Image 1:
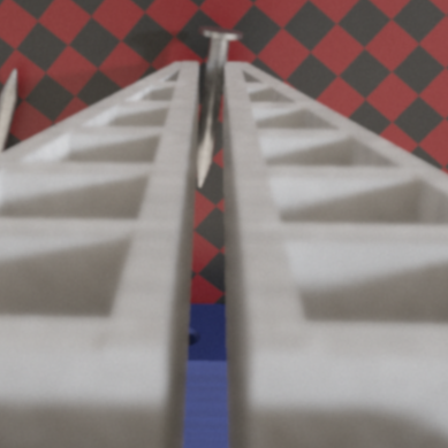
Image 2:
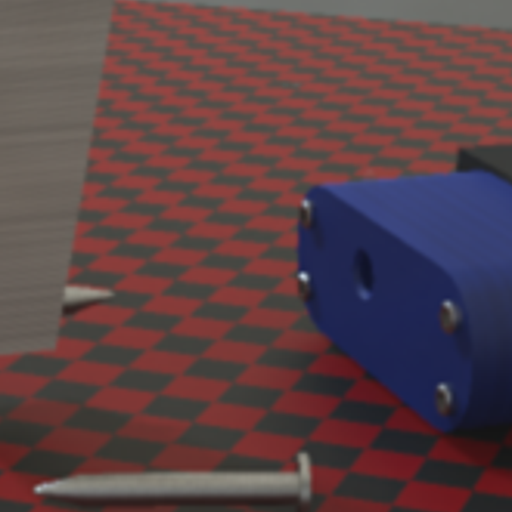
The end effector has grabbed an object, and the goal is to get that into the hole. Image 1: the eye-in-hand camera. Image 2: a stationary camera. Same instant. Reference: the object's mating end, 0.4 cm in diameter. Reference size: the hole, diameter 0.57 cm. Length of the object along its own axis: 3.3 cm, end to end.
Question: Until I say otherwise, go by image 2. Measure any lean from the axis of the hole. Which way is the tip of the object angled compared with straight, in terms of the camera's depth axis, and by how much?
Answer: Toward the camera, 8°

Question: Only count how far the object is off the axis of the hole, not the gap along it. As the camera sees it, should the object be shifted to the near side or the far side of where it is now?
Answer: the near side

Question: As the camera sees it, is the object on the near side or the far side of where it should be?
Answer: the far side
